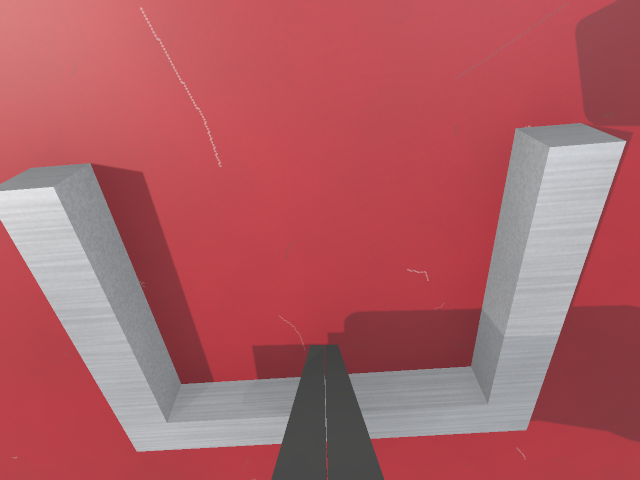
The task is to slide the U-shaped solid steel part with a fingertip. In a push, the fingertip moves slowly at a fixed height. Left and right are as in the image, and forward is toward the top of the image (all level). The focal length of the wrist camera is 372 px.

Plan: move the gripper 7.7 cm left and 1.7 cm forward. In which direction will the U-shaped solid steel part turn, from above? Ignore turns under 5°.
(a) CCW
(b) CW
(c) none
c
